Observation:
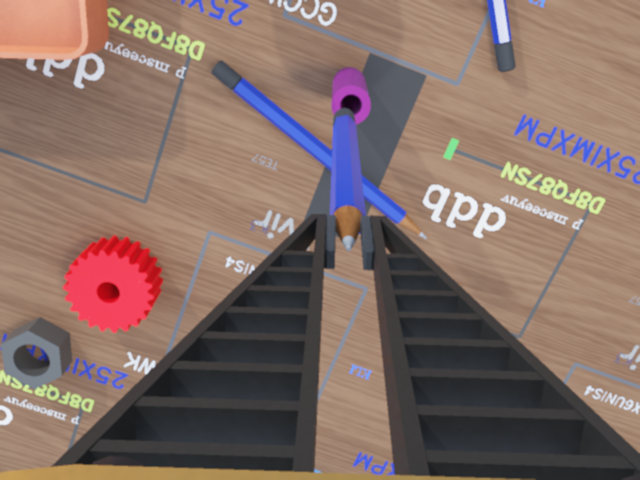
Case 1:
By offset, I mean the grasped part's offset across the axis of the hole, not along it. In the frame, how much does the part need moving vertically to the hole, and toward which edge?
1.7 mm, toward the top edge
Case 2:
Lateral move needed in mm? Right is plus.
3.0 mm
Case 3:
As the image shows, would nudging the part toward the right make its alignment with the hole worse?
No
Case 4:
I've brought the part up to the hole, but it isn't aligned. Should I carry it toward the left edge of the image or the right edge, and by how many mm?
The right edge, 3.0 mm
